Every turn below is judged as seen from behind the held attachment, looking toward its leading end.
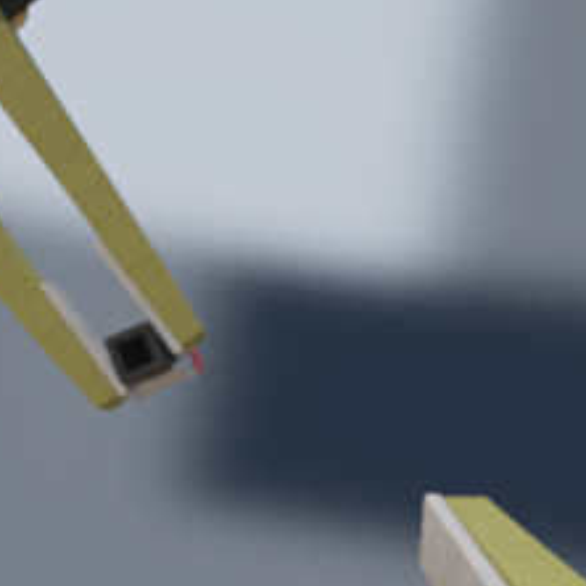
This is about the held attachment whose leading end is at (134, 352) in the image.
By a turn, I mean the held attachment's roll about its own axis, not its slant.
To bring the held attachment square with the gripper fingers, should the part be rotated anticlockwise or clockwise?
clockwise
